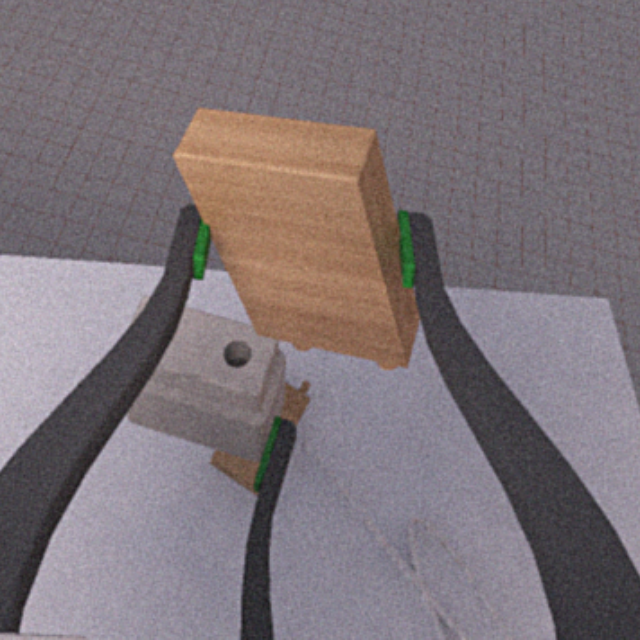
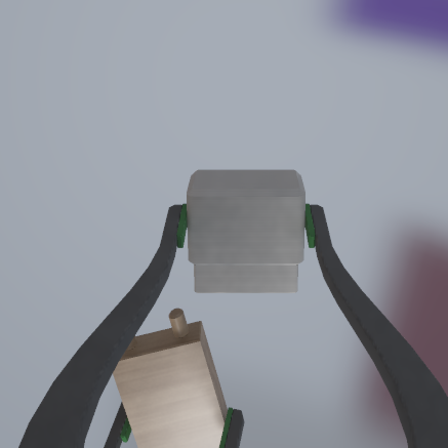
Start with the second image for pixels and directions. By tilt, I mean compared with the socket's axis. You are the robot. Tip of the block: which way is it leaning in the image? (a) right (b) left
b
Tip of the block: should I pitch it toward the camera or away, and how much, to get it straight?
Toward, 2°
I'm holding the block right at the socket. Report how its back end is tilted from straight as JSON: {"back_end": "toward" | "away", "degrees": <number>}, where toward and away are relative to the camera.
{"back_end": "toward", "degrees": 2}
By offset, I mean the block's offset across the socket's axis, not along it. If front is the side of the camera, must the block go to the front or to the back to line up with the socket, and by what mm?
To the front, 3.7 mm.
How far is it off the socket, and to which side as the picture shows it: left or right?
28.9 mm to the left
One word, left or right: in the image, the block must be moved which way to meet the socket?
right
